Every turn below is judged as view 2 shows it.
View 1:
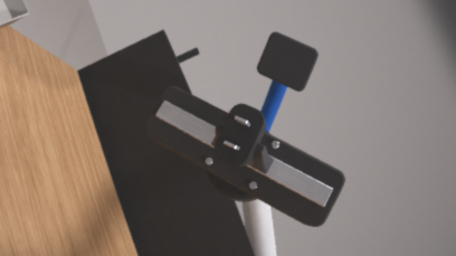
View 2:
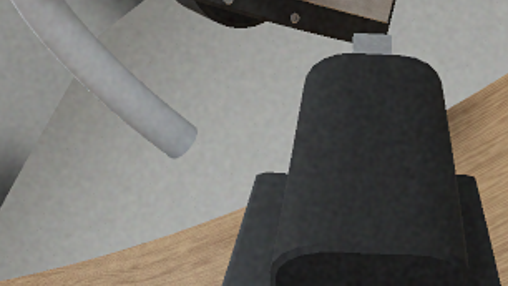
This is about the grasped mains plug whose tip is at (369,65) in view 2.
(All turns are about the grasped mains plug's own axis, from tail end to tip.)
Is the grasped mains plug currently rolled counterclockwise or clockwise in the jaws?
Clockwise
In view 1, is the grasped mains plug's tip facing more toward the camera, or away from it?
Toward
